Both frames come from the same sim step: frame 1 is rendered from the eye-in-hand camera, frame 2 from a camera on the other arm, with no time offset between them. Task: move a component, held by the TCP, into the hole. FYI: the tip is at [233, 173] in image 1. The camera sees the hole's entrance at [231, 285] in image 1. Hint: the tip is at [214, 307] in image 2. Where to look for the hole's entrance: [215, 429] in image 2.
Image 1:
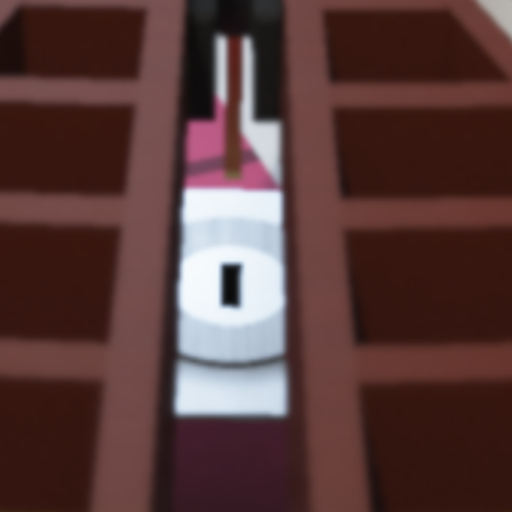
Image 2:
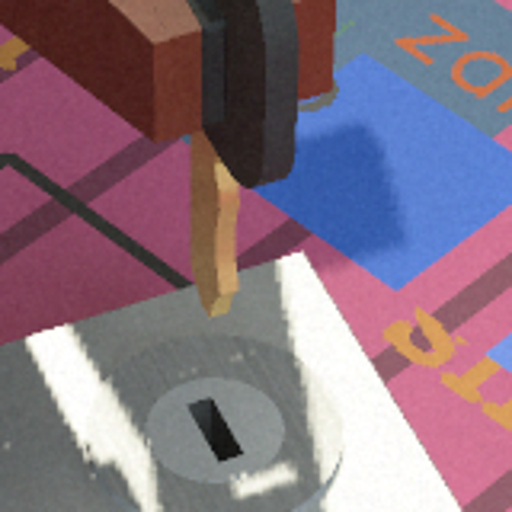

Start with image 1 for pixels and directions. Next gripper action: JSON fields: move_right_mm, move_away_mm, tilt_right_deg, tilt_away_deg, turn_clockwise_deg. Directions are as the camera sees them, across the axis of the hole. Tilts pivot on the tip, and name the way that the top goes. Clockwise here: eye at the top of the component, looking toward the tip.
{"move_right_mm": -0.1, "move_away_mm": 0.2, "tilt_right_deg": 0, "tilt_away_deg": 0, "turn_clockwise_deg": 0}
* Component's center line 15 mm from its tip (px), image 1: [234, 58]
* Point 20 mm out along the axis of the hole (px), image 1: [232, 146]
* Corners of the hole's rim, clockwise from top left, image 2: [185, 405], [211, 397], [244, 454], [218, 463]
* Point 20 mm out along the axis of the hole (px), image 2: [216, 280]
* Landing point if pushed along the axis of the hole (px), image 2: [213, 428]
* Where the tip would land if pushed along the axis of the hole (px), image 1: [231, 286]
